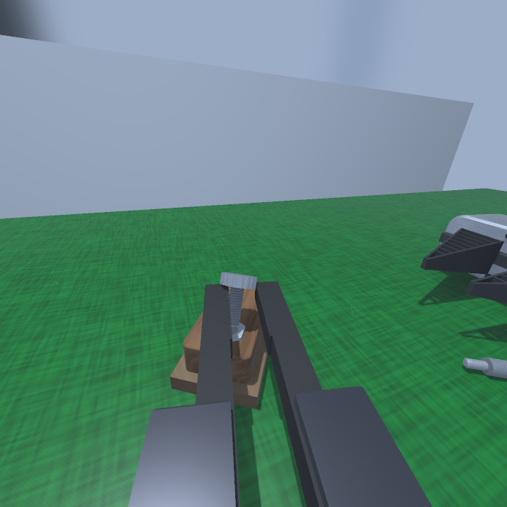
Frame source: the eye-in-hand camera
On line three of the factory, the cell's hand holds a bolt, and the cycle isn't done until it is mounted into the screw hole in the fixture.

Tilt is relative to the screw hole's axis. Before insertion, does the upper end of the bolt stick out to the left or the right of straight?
right
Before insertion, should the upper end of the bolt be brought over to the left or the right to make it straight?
left
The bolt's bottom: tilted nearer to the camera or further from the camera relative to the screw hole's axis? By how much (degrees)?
nearer, 28 degrees
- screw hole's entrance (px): (229, 329)
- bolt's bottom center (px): (231, 324)
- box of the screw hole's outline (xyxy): [221, 323, 237, 335]
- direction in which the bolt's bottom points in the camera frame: [-0.15, 0.99, -0.05]
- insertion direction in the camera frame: [-0.03, 0.90, 0.43]
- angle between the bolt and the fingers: 117 degrees
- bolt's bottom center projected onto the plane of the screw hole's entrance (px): (231, 329)
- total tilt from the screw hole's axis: 29 degrees
